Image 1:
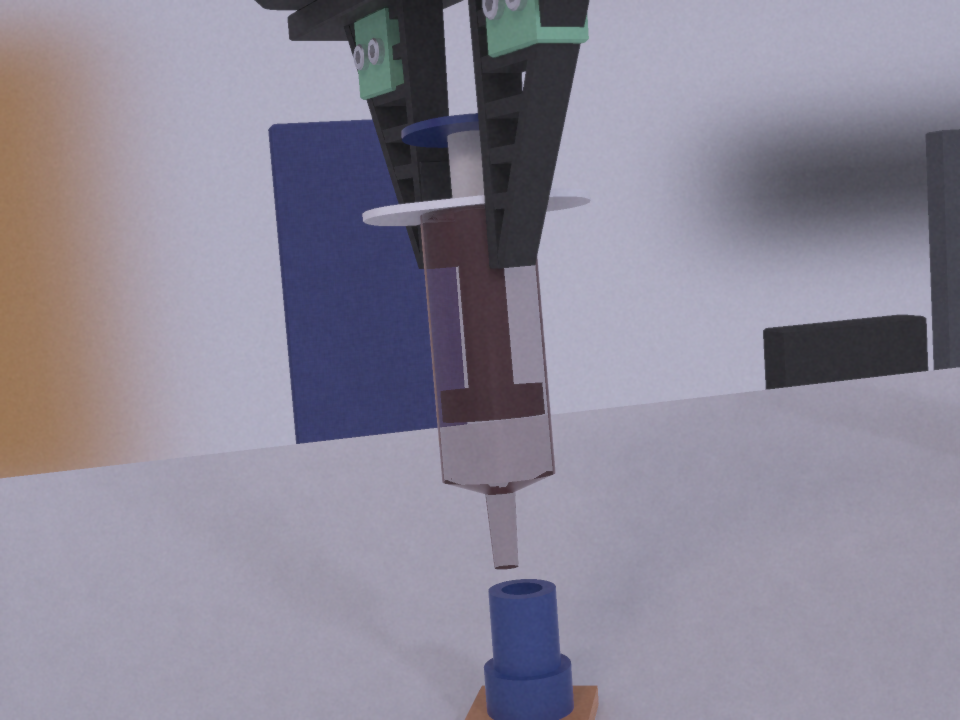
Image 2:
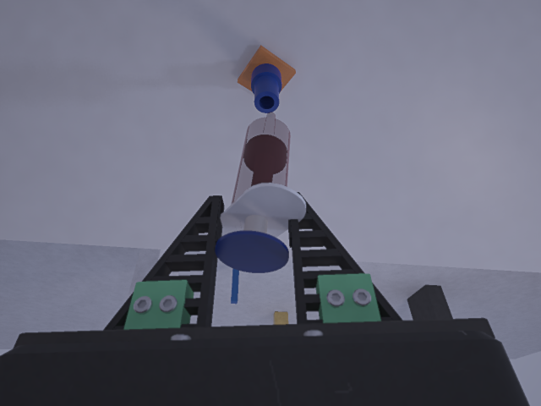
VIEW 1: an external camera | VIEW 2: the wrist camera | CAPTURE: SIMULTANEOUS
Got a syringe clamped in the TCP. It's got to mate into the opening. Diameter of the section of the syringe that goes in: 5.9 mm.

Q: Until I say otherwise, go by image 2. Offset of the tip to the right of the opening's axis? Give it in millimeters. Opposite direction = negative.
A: 2.2
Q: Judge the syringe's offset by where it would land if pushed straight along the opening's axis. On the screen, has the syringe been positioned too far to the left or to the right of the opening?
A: It has been positioned too far to the right.
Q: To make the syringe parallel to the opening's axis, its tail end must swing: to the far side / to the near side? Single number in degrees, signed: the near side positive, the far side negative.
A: -2
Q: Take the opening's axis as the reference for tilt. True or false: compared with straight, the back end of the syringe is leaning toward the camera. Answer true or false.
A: true
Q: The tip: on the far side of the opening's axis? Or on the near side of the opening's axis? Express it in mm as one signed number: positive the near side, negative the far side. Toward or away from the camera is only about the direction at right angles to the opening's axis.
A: -4.1
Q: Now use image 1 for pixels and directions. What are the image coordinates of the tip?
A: (506, 567)
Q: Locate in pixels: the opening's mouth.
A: (522, 588)
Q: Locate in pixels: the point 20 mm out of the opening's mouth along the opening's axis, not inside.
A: (515, 489)
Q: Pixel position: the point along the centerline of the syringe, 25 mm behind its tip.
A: (495, 438)
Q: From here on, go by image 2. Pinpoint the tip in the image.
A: (271, 115)
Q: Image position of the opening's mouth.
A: (266, 102)
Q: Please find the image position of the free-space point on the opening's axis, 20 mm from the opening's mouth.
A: (267, 126)
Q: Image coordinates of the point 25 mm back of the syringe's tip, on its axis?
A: (267, 145)
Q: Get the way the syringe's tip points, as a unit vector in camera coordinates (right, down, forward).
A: [0.08, -0.76, 0.64]
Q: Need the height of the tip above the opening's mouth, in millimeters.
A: 5.6
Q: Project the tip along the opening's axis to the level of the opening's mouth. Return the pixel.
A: (271, 109)
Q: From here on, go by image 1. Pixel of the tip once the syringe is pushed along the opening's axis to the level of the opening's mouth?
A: (508, 595)
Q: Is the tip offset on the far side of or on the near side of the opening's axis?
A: Near side
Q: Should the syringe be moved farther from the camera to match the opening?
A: Yes
